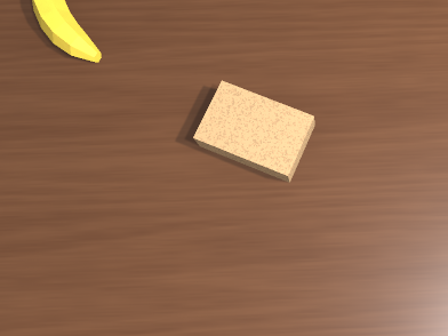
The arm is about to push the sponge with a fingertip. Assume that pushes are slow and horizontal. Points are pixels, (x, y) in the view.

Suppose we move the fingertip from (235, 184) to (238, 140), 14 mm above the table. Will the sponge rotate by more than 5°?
Yes
